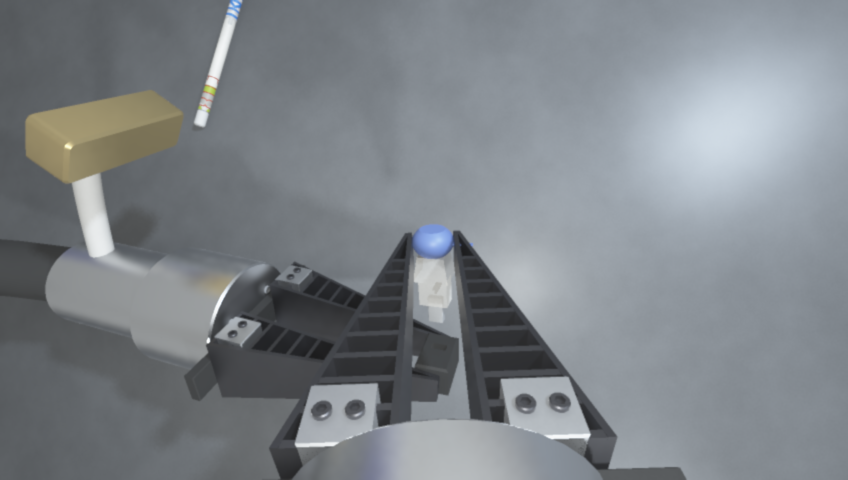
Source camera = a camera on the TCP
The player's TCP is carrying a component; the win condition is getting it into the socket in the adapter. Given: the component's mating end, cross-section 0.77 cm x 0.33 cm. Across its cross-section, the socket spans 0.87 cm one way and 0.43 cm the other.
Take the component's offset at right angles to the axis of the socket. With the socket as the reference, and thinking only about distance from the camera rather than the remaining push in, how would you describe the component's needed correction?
Further from the camera
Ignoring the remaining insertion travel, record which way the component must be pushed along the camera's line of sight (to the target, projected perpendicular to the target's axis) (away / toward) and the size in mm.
Away, 2.4 mm
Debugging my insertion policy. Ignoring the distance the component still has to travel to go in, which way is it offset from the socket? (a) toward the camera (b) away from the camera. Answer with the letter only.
a
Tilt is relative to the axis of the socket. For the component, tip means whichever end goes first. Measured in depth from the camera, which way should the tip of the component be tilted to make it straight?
Away from the camera
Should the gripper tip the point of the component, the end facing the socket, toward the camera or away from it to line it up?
Away from it
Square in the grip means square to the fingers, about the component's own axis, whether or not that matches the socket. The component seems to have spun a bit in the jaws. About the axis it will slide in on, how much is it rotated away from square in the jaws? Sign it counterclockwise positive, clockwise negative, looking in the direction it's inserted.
-18°
